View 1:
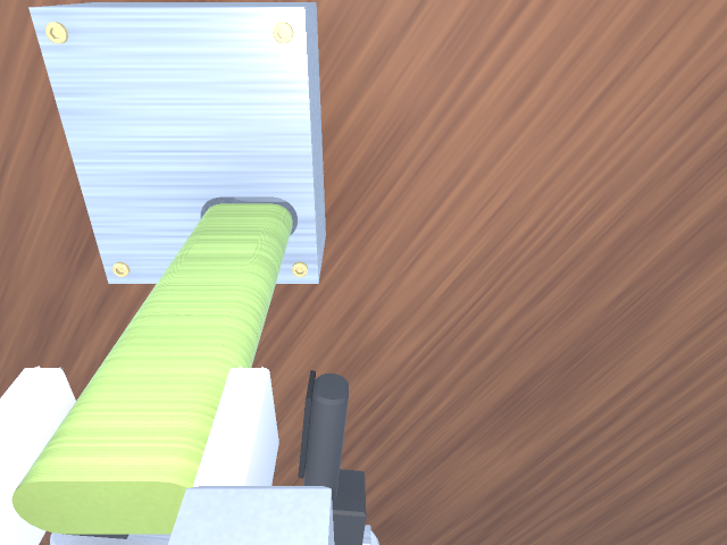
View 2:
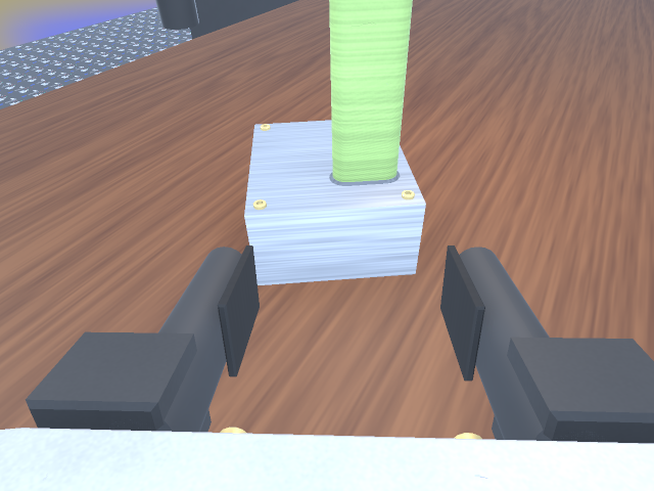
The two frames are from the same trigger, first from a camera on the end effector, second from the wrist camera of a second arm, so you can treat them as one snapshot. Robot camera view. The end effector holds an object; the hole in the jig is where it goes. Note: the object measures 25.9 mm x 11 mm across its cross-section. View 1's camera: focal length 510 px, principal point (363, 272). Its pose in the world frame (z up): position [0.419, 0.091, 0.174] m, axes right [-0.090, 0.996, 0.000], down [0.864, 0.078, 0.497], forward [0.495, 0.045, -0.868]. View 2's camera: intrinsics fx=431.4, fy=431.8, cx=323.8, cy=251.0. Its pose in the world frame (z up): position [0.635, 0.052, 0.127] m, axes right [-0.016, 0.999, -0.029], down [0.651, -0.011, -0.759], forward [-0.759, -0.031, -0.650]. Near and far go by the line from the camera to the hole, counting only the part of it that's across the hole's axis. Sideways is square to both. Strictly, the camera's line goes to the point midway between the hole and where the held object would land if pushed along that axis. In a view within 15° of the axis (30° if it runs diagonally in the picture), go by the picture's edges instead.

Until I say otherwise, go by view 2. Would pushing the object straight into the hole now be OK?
Yes. It's lined up and straight, so push it straight in.
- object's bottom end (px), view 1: (248, 221)
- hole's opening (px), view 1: (249, 219)
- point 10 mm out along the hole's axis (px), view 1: (242, 233)
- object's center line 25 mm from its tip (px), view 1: (229, 262)
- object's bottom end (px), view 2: (364, 173)
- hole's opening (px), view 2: (364, 175)
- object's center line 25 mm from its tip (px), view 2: (366, 113)
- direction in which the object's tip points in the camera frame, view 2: [0.03, 0.76, 0.65]
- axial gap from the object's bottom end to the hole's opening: 1.1 mm
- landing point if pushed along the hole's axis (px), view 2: (364, 176)
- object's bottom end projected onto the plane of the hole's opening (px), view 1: (249, 220)
